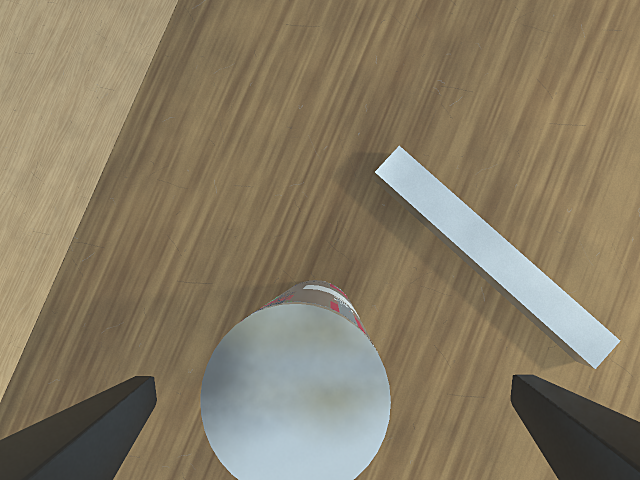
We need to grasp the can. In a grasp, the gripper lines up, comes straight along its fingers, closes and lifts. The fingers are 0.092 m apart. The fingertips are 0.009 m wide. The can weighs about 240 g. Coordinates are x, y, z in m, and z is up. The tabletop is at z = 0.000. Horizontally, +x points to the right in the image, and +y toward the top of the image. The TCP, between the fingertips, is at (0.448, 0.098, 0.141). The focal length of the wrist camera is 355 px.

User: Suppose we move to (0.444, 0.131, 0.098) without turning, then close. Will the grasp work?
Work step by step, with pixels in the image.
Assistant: Open fingertips: (202, 264) and (441, 261)
Their height above the table: 0.098 m
Way in: clear.
The fingers overlap it by 0.038 m from their tips.
They meet a corner or a slope.
That's too steep for friction to hold.
Answer: No.

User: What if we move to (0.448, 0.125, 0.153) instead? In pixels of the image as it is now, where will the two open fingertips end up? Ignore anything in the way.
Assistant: (133, 289) and (534, 284)

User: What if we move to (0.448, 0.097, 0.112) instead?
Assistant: (196, 361) and (467, 359)

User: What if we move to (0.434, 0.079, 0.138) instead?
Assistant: (109, 458) and (455, 458)

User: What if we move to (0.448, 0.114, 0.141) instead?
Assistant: (157, 327) and (509, 324)

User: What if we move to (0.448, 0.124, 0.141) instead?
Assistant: (158, 290) and (508, 287)
